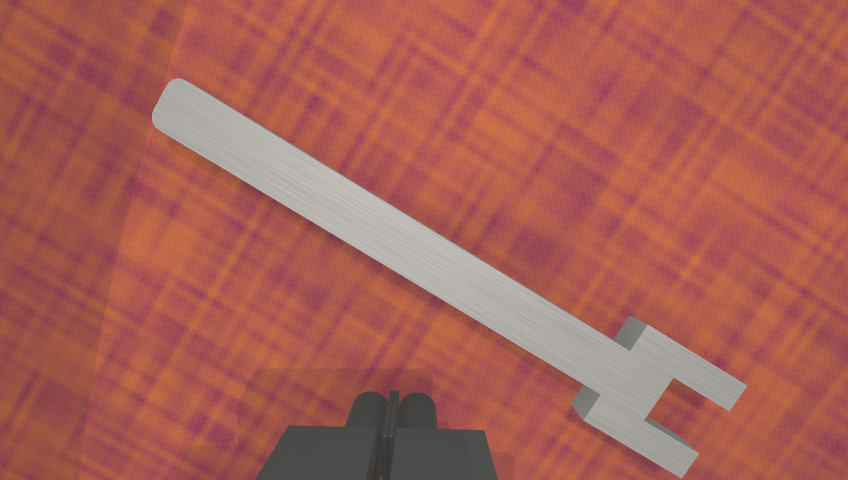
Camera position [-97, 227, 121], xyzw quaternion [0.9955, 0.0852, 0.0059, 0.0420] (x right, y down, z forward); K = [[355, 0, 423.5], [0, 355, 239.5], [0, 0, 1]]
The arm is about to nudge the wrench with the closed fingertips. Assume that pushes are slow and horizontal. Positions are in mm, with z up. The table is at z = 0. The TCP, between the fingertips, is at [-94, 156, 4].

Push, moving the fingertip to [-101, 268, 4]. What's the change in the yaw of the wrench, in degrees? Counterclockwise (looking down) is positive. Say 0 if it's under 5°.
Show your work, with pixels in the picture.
The push goes from [394, 414] to [430, 81].
In the picture, it goes mostly up.
The center of mass is at [472, 284].
The push's line passes left of the center of mass.
Pushing up, left of the center of mass, turns it clockwise.
Answer: -32

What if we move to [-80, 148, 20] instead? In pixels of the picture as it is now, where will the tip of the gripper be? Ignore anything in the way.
[430, 475]

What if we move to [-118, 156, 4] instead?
[325, 403]

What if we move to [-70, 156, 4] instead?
[462, 426]
